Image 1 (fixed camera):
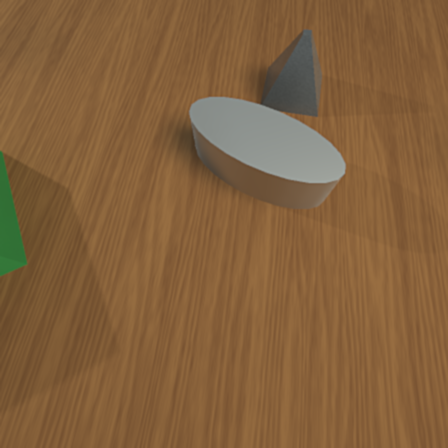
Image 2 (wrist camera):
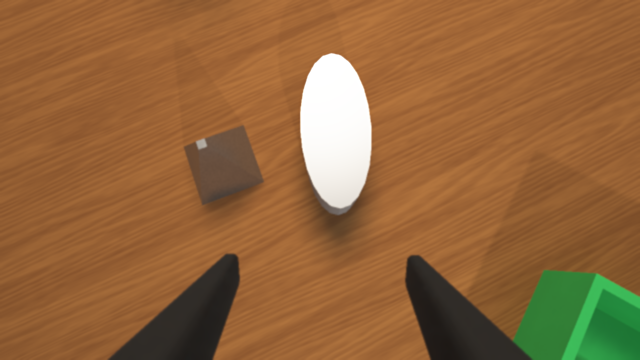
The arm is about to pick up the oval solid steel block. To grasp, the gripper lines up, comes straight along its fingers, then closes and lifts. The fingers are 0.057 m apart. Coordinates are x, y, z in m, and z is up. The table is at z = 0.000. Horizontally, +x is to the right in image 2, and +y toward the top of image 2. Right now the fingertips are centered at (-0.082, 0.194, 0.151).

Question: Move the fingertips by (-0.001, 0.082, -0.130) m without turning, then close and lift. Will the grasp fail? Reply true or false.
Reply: true

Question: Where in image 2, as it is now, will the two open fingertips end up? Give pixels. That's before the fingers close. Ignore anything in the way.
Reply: (283, 150) and (359, 151)

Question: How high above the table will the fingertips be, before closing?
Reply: 0.021 m
